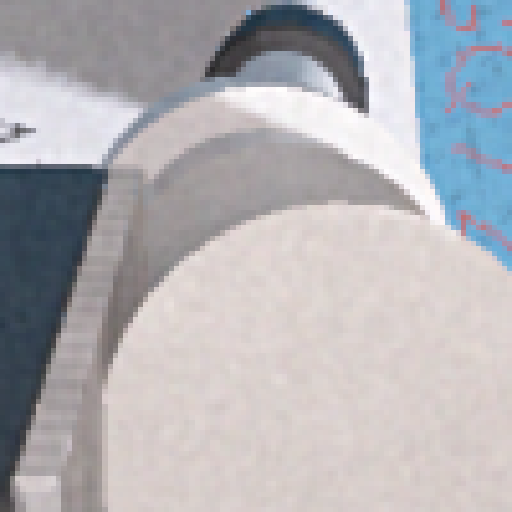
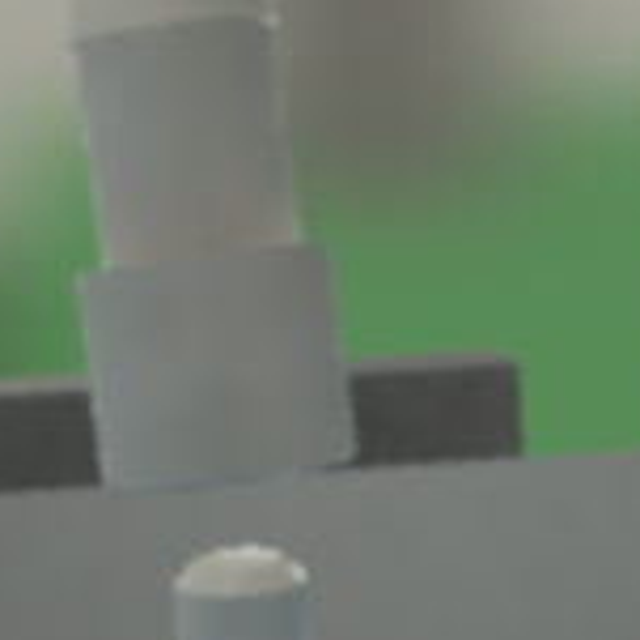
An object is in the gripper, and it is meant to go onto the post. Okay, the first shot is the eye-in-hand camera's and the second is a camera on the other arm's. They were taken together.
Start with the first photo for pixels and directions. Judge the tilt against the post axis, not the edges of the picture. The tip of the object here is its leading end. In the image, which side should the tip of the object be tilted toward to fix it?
Right

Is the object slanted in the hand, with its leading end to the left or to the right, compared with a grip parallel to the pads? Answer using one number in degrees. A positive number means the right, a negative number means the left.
-5

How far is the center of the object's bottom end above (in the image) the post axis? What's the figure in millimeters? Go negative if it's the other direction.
0.2

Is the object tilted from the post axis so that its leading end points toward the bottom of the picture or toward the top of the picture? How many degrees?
down, 4 degrees

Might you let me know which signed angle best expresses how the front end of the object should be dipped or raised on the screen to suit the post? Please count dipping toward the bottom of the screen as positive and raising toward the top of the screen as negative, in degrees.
-4°
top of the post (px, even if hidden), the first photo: [252, 228]
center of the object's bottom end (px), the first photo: [249, 243]
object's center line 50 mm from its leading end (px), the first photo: [307, 370]
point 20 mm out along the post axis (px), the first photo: [237, 286]
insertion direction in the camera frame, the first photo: [0.00, -0.19, 0.98]
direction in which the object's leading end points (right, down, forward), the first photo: [-0.09, -0.13, 0.99]
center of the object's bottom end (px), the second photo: [231, 471]
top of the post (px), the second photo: [238, 559]
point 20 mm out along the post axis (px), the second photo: [225, 313]
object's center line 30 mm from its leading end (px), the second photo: [181, 102]
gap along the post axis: 7.2 mm
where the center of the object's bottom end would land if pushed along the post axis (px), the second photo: [235, 559]
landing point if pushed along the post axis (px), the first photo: [254, 224]
